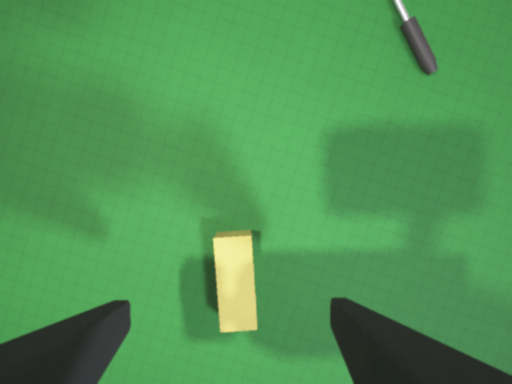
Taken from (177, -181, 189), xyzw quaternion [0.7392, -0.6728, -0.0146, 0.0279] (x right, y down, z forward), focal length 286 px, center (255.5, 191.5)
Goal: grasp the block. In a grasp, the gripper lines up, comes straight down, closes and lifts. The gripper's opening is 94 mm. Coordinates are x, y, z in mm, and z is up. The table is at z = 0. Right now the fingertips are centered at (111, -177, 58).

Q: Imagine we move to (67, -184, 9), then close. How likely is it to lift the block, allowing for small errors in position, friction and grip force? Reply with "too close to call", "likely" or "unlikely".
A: unlikely
